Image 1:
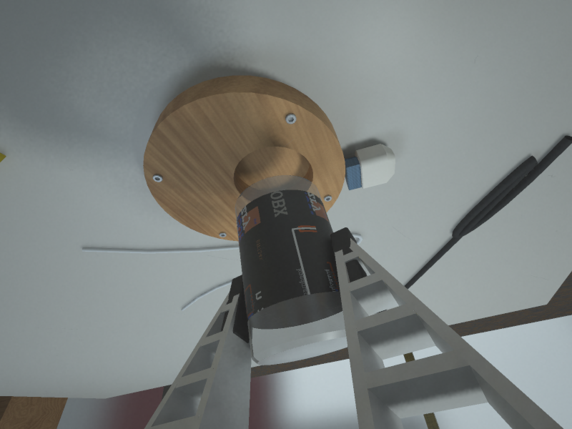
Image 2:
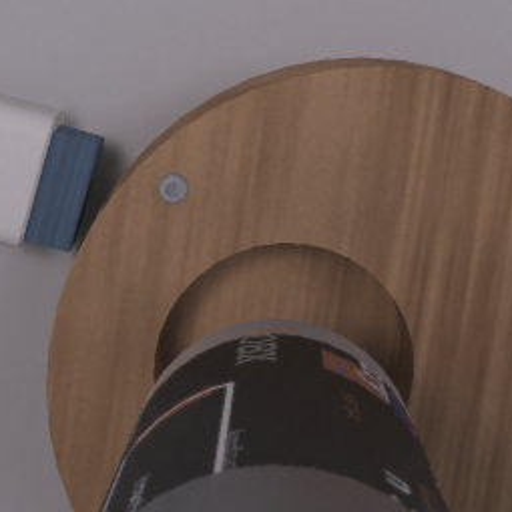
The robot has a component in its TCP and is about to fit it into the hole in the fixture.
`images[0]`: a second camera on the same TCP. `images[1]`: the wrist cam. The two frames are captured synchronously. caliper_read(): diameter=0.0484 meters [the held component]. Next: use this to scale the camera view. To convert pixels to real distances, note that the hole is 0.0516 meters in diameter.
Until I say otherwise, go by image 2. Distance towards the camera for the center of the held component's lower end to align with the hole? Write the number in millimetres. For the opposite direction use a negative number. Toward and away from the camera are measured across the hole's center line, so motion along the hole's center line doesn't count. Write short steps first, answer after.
Image 2: leading end at [274, 458], hole at [284, 370]
Image 1: leading end at [277, 202], hole at [273, 179]
Let g be the gap along the axis, d the offset away from image 2's camera, and s the offset to the right in image 2
s ≈ -4.1 mm
In image 2 it looks 13.7 mm out along the axis: 0.41 g + 0.91 d + 0.02 s = 13.7
In image 1 it looks 13.1 mm out along the axis: 0.68 g - 0.58 d + 0.45 s = 13.1
Solving: g = 25.2 mm, d = 3.8 mm
Answer: 3.8

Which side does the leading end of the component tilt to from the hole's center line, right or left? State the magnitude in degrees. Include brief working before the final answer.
Leading end at [274, 458]
10 mm back along its center line: [274, 484]
If it were straight, that would be at [277, 491]
The difference has a component of 2.5 px left
At about 6.27 px/mm, that's 2.5 / 6.27 = 0.4 mm
Its back end leans asin(0.4 / 10) = 2° that way, so its leading end points right
Answer: 2 degrees right

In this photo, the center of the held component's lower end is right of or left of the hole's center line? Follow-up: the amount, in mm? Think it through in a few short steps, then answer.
Leading end at [274, 458], hole at [284, 370]
Gap along the axis ≈ 25.1 mm
Pushed straight in, it lands at [266, 391]
Its miss has a component of 20.8 px left
Scale that way ≈ 5.07 px/mm
Offset = 20.8 / 5.07 = 4.1 mm
Answer: 4.1 mm left

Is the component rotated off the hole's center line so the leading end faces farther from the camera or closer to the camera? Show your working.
If it were straight, the component would be seen about 29° from end-on
It's seen about 22° from end-on
Its back end leans 29 - 22 = 7° closer to the camera, so its leading end points farther from the camera
Answer: Farther
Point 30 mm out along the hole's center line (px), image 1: [276, 215]
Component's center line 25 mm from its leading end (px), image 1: [286, 240]
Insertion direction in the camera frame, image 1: [-0.09, -0.77, 0.63]
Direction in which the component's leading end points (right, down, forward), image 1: [-0.20, -0.80, 0.56]
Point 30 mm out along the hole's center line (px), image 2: [297, 449]
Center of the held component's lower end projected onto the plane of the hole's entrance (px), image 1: [274, 173]
